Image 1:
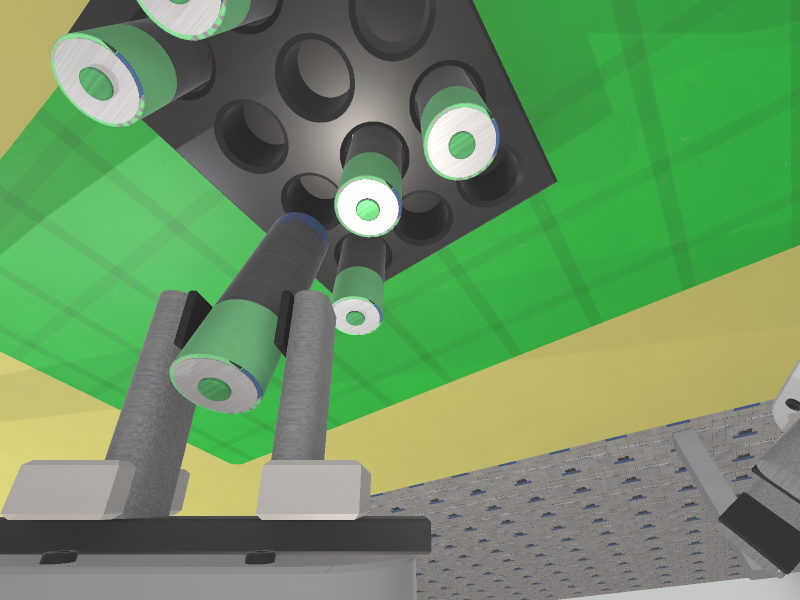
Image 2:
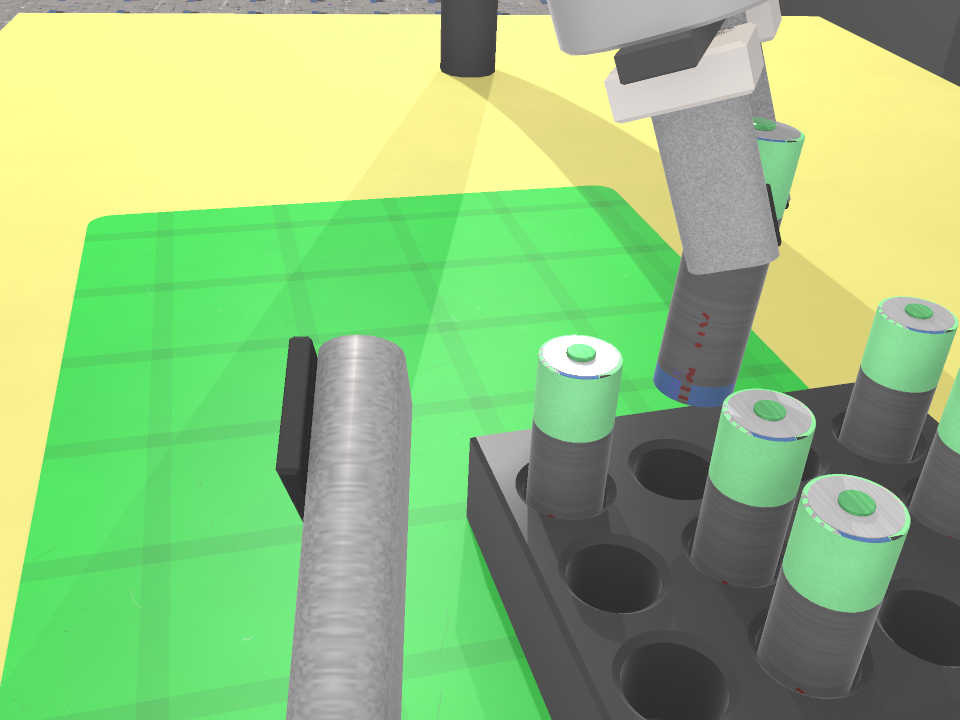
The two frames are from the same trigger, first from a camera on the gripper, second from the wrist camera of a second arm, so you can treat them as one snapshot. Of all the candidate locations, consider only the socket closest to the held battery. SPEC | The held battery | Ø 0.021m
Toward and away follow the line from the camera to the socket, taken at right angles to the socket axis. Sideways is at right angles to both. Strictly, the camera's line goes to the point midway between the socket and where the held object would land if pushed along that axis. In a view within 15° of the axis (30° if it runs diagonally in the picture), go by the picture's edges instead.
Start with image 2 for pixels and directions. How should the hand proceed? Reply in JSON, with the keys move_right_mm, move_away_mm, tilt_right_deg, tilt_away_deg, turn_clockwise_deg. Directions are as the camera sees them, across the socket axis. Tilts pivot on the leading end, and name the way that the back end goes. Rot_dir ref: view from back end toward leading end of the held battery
{"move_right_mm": 0.0, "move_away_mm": -0.1, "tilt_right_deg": -3, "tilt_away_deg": -4, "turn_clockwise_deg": 0}
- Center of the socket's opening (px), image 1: x=313, y=204
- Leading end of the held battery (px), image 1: x=301, y=237
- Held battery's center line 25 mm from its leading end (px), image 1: x=279, y=275
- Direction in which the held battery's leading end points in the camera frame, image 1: [0.07, -0.61, 0.79]
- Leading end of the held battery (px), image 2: x=692, y=387
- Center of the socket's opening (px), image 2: x=676, y=468
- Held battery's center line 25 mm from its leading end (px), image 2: x=714, y=302
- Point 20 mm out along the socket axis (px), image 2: x=688, y=409
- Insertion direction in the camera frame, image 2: [-0.04, 0.85, 0.53]
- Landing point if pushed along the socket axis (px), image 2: x=676, y=468
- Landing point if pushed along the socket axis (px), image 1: x=313, y=204
